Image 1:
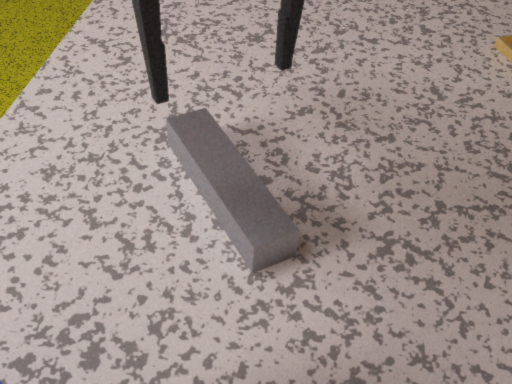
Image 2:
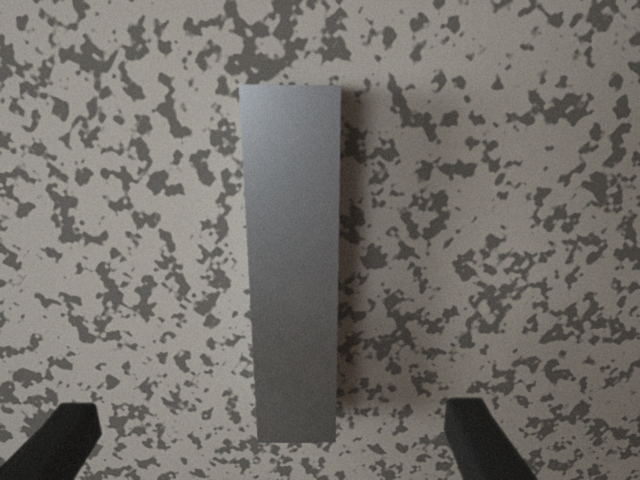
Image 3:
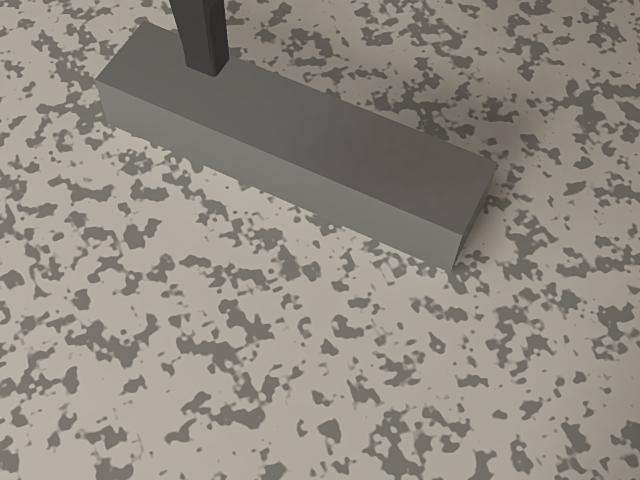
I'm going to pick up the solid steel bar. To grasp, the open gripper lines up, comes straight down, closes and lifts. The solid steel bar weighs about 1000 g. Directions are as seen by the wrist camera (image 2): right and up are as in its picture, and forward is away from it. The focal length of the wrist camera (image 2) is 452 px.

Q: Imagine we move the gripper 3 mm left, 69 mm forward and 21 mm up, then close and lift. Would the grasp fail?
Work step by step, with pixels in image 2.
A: Open fingertips: [181, 290] and [388, 288]
Their height above the table: 29 mm
Way in: clear.
Between the pads: nothing. They close 2 mm short of it.
Answer: Yes

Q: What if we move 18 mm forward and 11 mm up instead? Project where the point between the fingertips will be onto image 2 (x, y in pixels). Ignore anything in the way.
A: [279, 347]

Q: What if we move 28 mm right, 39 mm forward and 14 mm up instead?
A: [375, 324]

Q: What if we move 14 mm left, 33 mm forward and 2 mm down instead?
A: [239, 380]

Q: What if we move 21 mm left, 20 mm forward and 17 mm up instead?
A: [201, 324]

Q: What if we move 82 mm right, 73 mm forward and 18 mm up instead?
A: [504, 296]

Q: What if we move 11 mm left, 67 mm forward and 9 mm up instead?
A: [261, 321]

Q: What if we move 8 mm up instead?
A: [273, 380]

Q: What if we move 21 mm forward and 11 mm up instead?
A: [280, 347]
